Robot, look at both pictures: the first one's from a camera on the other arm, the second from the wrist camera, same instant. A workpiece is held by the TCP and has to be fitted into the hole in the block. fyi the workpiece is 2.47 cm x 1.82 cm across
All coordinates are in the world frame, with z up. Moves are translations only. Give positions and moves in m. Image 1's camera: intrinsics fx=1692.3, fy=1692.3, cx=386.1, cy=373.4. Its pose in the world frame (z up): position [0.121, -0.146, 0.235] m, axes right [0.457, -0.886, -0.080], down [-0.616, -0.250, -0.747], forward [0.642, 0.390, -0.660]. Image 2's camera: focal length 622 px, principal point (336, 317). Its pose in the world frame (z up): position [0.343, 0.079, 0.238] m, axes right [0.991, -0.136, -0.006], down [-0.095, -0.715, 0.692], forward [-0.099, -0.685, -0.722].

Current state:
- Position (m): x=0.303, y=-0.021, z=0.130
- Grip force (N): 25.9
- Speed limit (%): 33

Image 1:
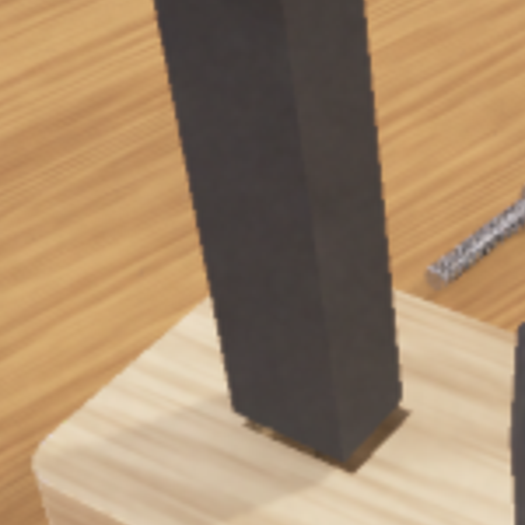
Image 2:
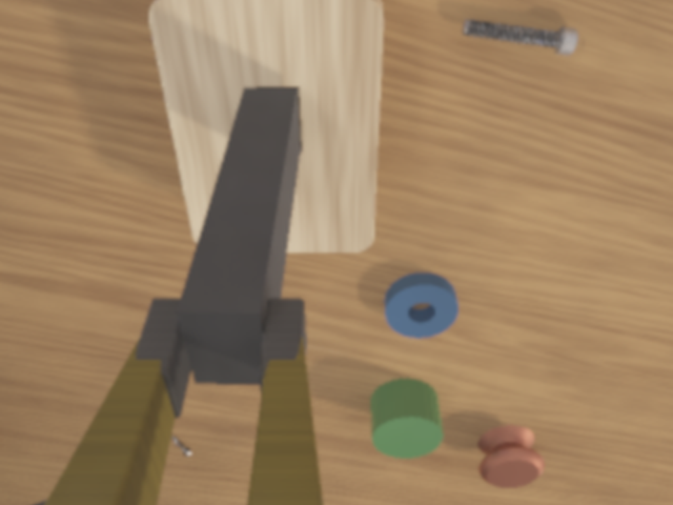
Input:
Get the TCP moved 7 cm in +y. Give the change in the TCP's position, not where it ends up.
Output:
x=0.000, y=0.070, z=0.000
